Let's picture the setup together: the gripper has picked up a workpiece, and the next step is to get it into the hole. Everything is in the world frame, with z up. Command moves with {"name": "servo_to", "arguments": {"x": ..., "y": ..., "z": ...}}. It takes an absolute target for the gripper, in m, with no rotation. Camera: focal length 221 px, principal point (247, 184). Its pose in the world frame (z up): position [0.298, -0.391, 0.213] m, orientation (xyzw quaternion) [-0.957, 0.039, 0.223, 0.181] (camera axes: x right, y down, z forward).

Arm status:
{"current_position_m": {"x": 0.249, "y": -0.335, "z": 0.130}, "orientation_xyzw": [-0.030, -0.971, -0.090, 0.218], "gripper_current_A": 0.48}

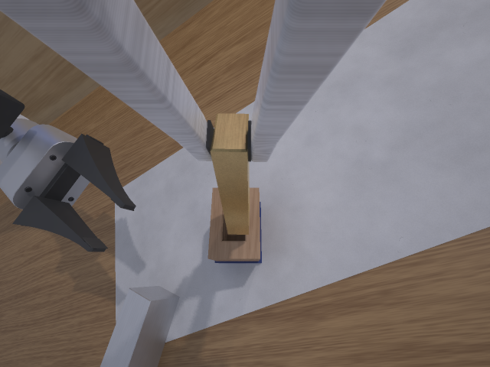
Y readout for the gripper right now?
-0.335 m

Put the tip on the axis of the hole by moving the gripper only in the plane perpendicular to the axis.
{"name": "servo_to", "arguments": {"x": 0.245, "y": -0.336, "z": 0.132}}

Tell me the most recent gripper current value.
0.48 A
